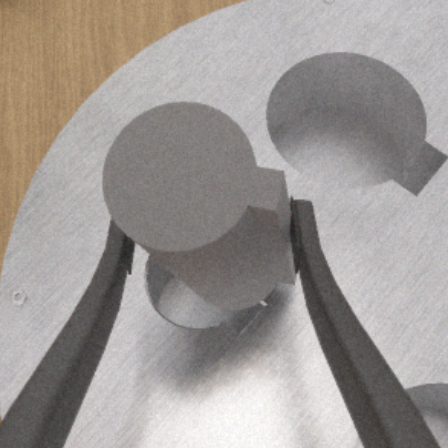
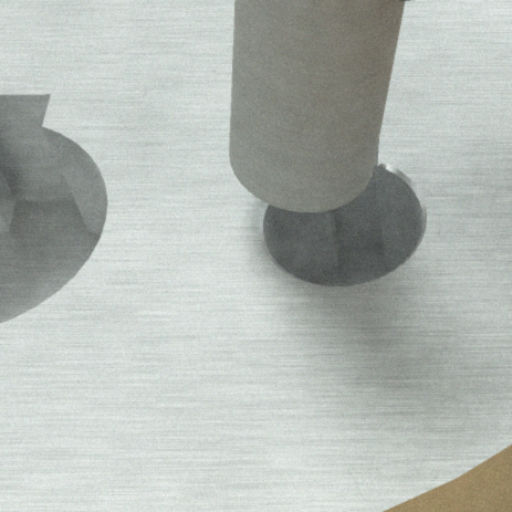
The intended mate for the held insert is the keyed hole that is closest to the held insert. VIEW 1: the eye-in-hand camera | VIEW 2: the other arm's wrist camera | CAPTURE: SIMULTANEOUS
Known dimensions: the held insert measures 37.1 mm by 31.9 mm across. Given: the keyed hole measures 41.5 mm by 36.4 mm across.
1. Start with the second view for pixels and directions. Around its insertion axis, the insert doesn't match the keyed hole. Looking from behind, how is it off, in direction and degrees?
Counter-clockwise by 29°

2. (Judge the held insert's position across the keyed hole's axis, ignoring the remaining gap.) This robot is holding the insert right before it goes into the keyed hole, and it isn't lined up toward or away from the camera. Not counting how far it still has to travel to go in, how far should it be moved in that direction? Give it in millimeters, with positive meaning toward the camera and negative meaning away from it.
+9.9 mm

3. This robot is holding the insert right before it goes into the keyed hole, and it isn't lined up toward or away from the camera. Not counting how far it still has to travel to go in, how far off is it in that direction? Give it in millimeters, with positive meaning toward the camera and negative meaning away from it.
-9.9 mm

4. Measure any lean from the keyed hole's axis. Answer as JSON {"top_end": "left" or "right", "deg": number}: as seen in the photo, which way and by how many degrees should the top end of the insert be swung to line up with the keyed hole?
{"top_end": "left", "deg": 12}

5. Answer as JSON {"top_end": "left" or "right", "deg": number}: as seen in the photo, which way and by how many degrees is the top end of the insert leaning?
{"top_end": "right", "deg": 12}

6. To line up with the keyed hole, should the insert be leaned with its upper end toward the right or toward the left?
Its upper end should be leaned toward the left.

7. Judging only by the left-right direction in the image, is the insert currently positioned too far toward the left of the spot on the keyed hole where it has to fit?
Yes
